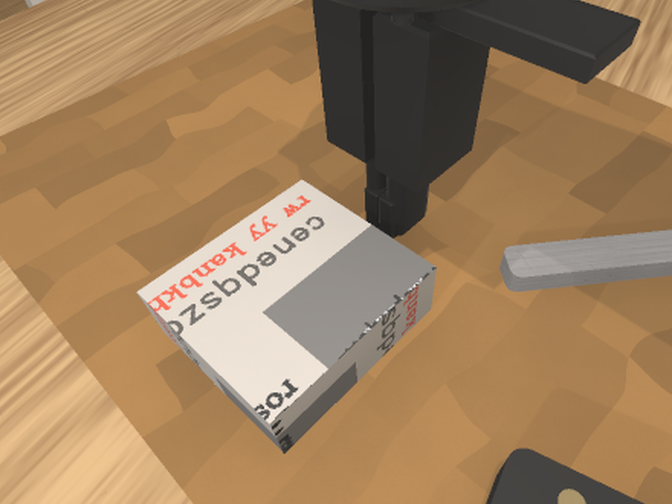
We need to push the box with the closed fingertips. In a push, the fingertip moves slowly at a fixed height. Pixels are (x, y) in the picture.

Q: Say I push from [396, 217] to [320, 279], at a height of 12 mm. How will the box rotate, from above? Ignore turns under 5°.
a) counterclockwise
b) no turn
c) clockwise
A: b
